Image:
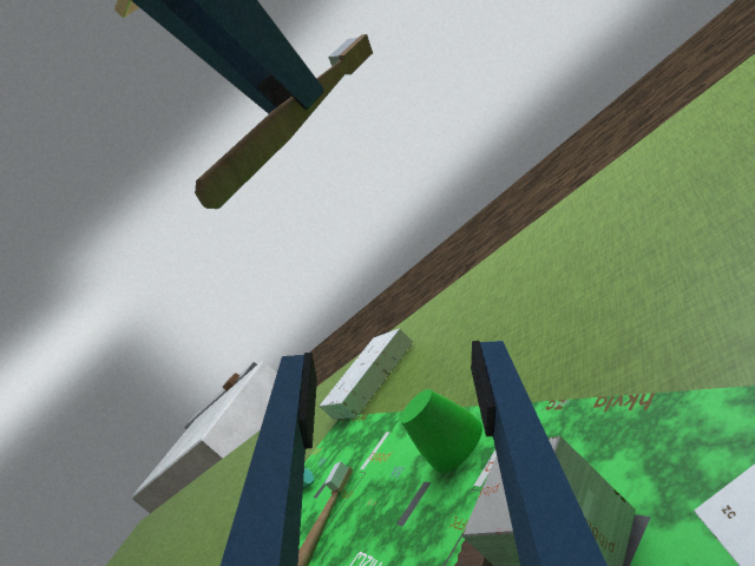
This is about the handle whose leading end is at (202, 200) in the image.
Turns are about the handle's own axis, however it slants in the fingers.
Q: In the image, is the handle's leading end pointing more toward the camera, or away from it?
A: toward
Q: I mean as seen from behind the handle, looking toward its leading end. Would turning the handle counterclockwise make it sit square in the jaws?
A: no
